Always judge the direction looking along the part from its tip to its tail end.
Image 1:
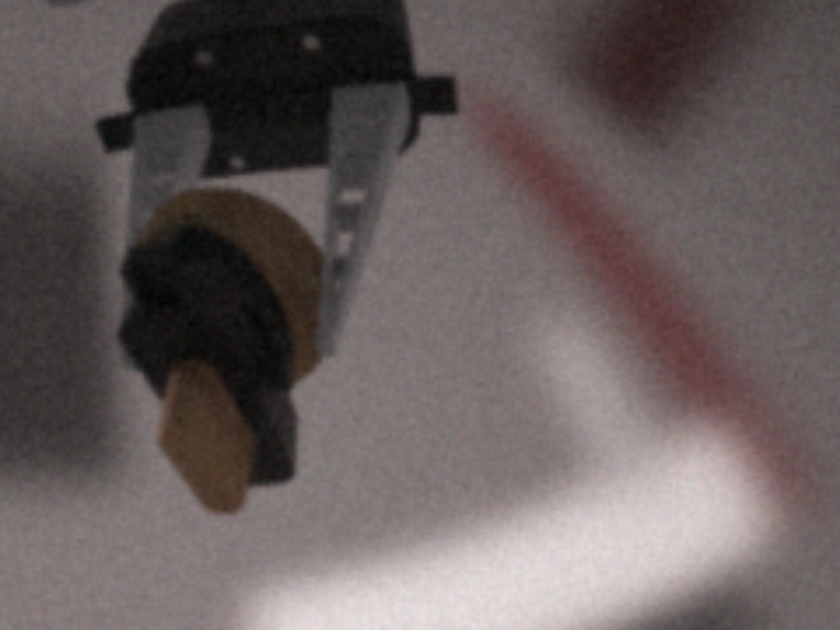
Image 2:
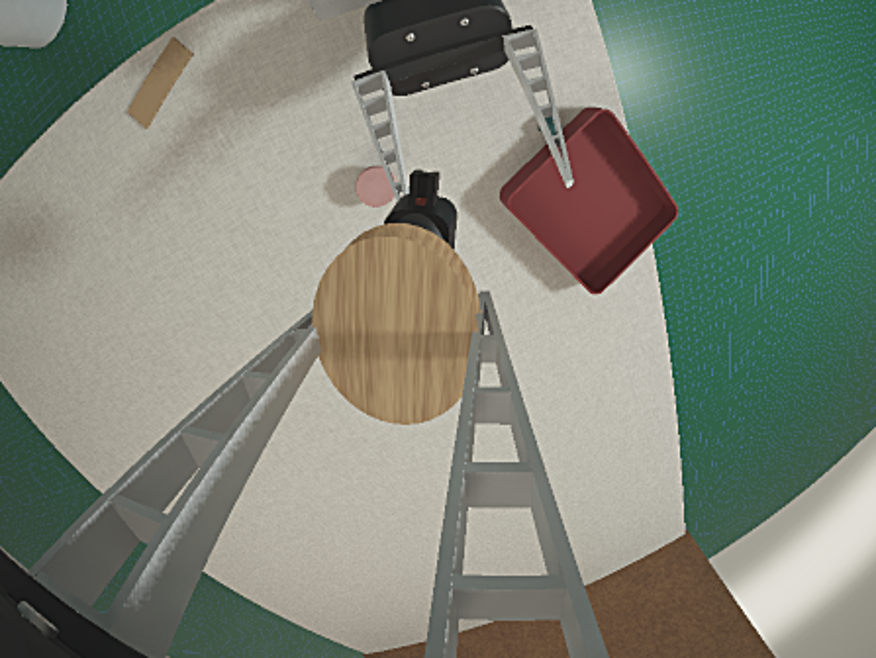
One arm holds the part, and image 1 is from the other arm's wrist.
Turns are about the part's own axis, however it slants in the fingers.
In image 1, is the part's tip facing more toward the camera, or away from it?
toward
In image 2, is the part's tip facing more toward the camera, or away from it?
away
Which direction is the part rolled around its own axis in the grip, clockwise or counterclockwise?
counterclockwise
